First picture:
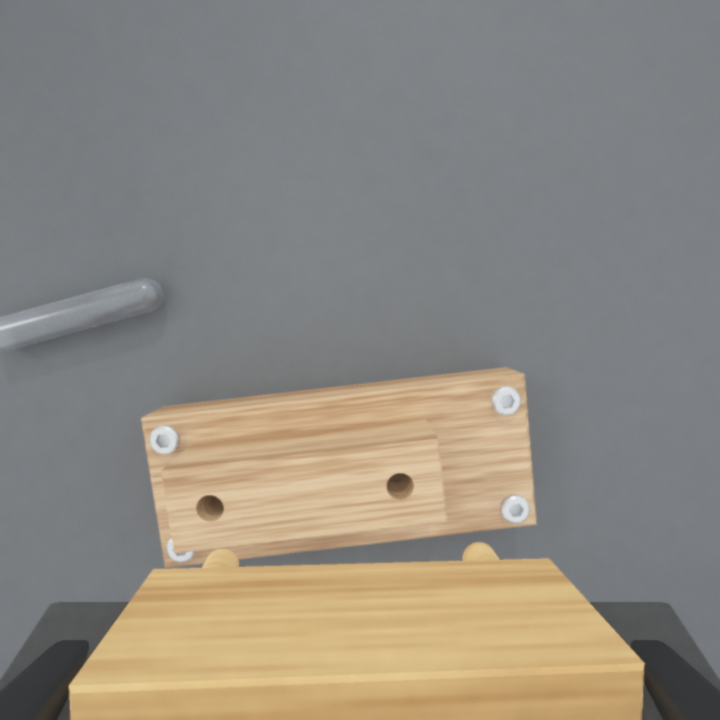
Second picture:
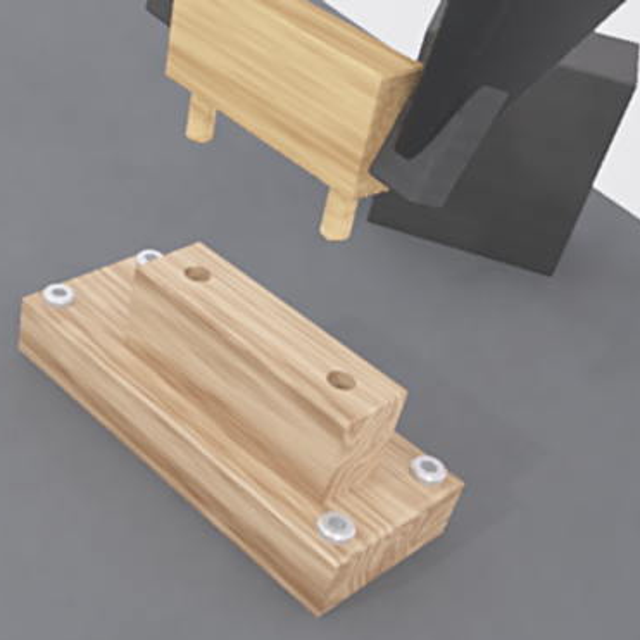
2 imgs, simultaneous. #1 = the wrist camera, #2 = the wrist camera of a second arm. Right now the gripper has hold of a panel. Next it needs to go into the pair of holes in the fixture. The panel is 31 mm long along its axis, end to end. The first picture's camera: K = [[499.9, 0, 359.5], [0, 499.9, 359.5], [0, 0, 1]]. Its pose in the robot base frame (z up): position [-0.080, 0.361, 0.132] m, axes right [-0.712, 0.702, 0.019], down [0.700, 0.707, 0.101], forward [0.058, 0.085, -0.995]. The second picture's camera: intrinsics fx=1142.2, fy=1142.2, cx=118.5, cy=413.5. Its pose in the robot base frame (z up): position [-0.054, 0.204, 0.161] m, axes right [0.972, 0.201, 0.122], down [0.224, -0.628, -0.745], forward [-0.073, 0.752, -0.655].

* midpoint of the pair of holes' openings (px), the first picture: (305, 497)
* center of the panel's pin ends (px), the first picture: (352, 559)
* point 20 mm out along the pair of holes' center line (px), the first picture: (293, 544)
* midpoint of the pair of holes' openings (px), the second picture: (266, 324)
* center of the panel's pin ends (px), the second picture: (262, 184)
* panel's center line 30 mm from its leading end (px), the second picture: (293, 18)
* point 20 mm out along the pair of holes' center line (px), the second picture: (289, 234)
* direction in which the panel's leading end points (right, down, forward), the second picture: [-0.08, 0.76, 0.65]
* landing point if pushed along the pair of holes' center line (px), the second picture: (236, 298)
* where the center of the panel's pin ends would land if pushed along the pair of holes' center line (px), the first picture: (351, 496)

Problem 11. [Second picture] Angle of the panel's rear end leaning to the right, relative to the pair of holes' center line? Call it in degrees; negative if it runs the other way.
-2.4

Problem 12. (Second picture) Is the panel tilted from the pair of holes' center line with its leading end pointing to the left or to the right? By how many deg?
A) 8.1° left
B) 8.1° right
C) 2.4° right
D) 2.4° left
C

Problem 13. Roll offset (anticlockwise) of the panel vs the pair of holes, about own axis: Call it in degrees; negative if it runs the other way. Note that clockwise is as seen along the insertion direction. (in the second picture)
-6.4

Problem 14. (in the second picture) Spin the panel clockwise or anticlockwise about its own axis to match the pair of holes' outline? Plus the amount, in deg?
anticlockwise, 6.4°

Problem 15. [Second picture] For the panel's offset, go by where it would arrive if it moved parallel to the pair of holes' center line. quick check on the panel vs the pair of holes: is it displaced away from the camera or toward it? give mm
away from the camera, 6.4 mm

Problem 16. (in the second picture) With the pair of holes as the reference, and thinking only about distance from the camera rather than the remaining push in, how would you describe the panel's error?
Further from the camera than the target

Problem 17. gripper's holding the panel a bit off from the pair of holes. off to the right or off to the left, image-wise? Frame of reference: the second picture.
to the left

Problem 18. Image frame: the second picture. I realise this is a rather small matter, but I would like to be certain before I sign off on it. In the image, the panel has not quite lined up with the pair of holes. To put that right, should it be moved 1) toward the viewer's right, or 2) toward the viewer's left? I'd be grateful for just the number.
1
